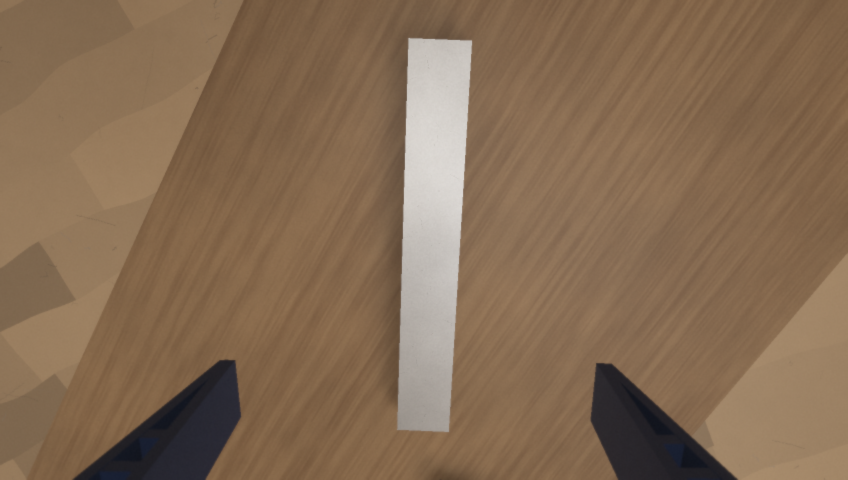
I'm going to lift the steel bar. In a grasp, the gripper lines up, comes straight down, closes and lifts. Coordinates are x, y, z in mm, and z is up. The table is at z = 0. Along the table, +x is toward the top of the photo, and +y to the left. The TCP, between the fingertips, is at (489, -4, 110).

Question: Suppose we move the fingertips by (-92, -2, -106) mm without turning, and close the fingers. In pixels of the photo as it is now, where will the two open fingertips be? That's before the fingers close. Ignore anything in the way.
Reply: (338, 439) and (516, 441)

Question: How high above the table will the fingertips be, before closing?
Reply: 5 mm

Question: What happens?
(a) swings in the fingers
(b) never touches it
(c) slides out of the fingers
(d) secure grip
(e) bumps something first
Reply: b

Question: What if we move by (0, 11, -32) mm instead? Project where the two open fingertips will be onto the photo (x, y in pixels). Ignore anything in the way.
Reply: (238, 332) and (523, 334)
